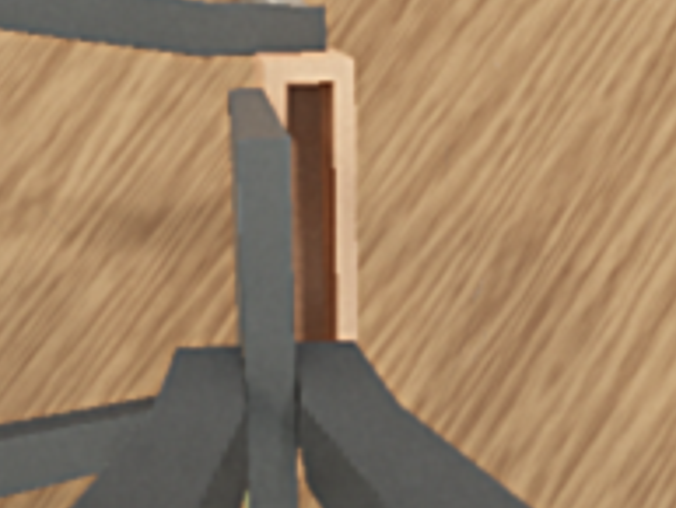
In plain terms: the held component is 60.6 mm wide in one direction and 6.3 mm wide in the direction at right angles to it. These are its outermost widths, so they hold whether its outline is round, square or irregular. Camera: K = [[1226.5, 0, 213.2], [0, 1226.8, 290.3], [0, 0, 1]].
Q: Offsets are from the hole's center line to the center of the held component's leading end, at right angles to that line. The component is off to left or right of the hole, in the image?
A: Left

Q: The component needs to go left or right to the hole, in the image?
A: Right
